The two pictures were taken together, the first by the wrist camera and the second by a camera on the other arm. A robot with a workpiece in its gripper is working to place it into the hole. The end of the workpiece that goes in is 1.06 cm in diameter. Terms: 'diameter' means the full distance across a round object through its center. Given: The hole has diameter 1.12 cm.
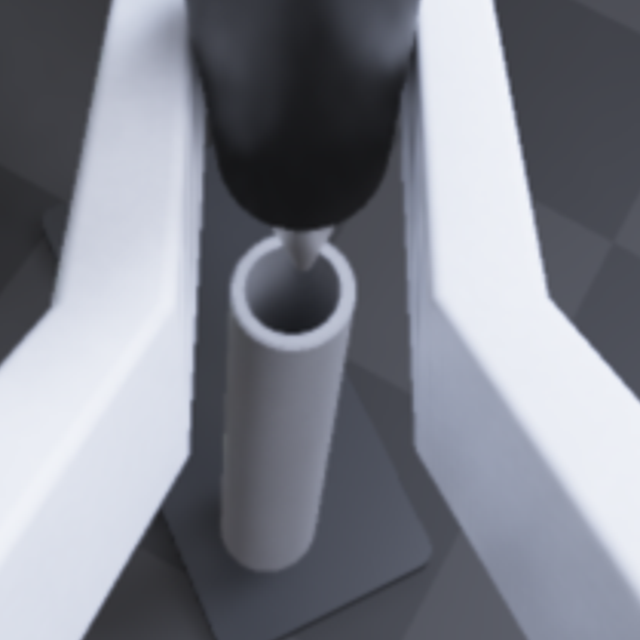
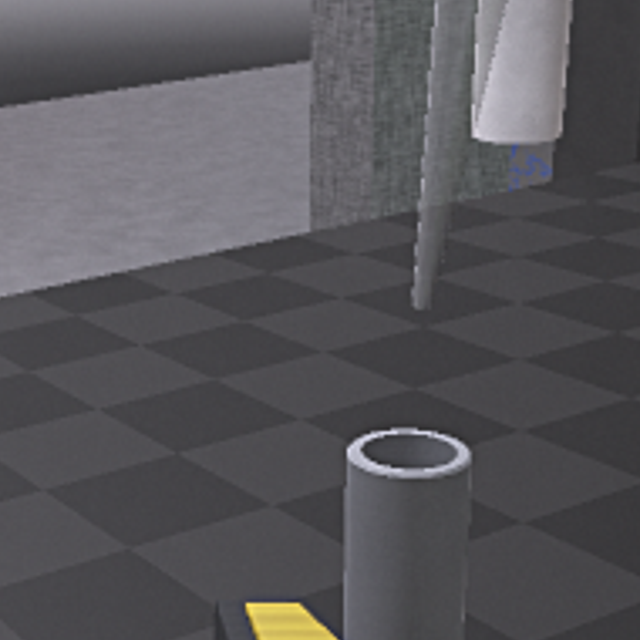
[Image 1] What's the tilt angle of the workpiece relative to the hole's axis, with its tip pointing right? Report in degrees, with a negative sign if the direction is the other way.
1
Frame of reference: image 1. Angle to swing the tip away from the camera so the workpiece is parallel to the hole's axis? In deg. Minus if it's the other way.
-16
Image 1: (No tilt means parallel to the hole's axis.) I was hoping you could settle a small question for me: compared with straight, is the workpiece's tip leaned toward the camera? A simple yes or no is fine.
No
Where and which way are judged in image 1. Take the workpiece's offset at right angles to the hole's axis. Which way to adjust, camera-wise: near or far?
Far.
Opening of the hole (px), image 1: (292, 289)
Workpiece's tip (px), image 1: (303, 260)
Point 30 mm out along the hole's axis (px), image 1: (305, 166)
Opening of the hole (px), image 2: (409, 450)
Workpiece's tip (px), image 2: (421, 308)
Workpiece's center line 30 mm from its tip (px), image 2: (462, 49)
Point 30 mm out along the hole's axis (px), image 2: (417, 204)
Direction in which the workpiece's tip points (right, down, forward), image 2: [-0.12, 0.98, 0.15]
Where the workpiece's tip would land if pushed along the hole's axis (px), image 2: (416, 438)
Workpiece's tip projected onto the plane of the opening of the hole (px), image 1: (296, 323)
